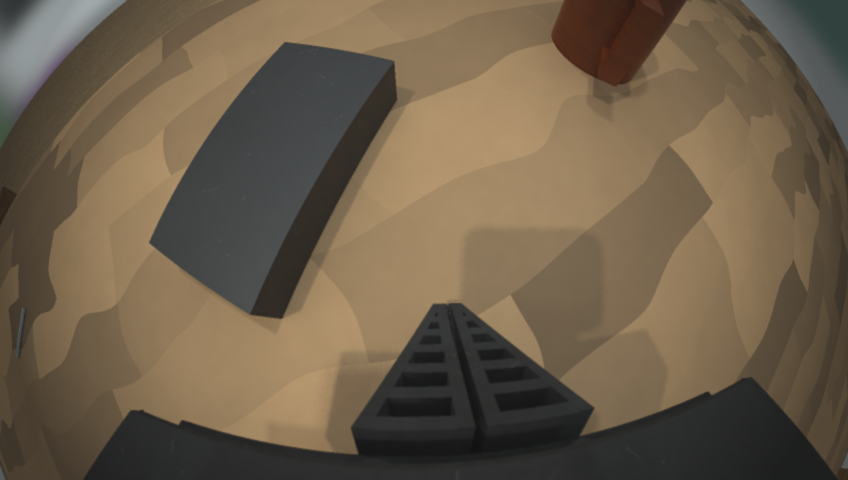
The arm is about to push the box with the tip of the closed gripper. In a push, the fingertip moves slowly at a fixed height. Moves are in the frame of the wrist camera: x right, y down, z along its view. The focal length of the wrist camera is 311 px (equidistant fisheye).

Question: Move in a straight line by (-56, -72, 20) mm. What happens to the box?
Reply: It slides, and turns counterclockwise by about 15° (seen from above).

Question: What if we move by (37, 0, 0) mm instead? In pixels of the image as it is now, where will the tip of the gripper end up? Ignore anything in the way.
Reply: (545, 317)

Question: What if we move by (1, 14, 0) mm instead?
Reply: (449, 360)

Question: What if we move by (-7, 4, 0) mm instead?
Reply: (426, 332)
